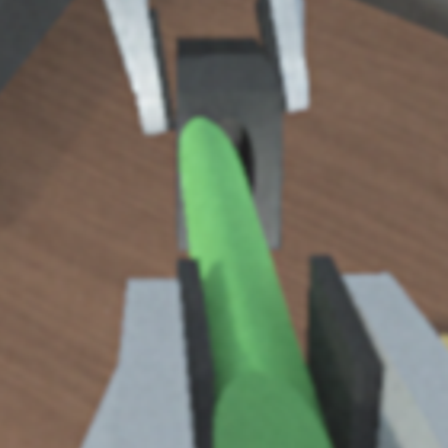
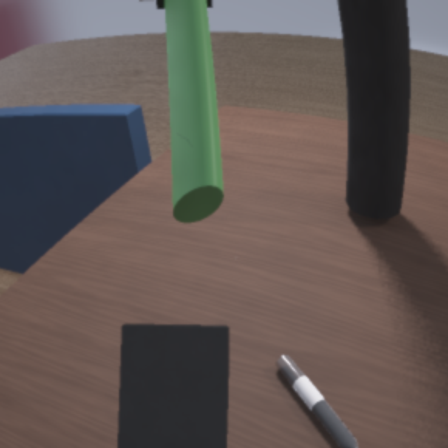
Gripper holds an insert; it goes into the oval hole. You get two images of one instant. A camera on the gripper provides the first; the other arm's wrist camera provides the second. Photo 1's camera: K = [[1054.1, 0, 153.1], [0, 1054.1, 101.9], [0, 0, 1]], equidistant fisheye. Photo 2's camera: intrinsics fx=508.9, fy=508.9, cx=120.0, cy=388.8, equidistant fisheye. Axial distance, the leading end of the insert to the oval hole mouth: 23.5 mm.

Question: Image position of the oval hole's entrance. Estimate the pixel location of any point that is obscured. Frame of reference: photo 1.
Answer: (229, 173)
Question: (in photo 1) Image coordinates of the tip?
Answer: (213, 178)
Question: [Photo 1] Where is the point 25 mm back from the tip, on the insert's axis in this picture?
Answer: (226, 237)
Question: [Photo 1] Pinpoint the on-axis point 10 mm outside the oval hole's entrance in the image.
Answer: (233, 190)
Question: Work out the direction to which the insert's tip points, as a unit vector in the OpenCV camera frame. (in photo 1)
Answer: [-0.01, -0.20, 0.98]
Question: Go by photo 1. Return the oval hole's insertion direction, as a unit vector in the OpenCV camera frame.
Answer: [0.02, -0.20, 0.98]
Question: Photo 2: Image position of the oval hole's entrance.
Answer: (178, 337)
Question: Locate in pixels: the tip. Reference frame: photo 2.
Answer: (197, 205)
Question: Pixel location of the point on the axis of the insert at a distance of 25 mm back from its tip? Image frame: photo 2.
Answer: (191, 96)
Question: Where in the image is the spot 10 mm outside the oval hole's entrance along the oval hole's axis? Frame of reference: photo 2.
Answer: (179, 284)
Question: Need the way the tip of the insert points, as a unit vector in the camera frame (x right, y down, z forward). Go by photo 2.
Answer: [-0.01, 1.00, -0.06]
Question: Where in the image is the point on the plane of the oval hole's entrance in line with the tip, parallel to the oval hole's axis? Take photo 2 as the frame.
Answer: (196, 332)
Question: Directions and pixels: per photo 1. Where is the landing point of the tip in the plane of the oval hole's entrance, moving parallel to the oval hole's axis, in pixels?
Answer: (208, 138)
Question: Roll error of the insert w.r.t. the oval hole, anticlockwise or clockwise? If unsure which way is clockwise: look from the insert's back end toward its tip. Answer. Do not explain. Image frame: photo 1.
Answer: Anticlockwise
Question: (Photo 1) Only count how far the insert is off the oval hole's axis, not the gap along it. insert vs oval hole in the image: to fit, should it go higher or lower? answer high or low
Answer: low
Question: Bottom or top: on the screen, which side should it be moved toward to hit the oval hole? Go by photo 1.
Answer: bottom
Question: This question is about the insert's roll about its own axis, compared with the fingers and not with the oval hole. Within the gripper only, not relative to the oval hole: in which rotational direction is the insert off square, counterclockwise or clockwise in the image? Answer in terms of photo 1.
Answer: Counterclockwise
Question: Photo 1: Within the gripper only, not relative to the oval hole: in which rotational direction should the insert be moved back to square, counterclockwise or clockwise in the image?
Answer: Clockwise
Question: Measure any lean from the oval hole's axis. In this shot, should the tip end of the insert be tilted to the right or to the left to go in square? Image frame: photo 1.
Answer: It should be tilted to the right.
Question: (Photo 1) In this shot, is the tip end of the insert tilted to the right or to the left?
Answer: It's tilted to the left.
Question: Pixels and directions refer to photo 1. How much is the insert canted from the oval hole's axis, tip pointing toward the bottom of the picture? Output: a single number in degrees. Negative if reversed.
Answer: 0
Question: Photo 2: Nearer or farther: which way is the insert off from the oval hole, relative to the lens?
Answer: Nearer
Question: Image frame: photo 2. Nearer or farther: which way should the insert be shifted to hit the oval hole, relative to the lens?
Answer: Farther
